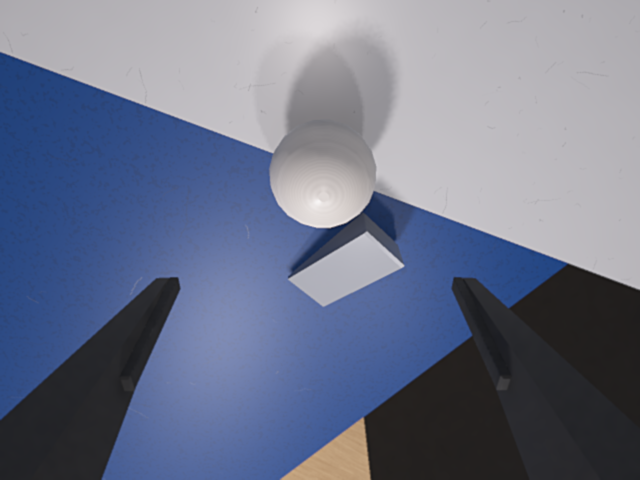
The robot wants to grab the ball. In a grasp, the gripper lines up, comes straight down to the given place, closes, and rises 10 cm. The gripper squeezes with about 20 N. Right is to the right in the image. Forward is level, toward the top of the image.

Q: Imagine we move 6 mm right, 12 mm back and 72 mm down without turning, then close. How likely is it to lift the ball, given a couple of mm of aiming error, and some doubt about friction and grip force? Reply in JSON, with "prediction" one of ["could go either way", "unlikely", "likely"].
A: {"prediction": "could go either way"}

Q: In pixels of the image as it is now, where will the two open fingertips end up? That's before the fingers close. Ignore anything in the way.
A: (241, 210) and (416, 210)

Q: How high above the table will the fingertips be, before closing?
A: 31 mm

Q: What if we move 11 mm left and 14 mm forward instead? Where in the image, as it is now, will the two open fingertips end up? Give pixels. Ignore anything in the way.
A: (132, 240) and (421, 240)

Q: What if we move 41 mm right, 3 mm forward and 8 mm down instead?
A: (320, 257) and (578, 257)

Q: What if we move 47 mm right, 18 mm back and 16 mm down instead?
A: (338, 296) and (565, 296)

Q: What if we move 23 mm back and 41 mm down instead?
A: (218, 267) and (414, 267)
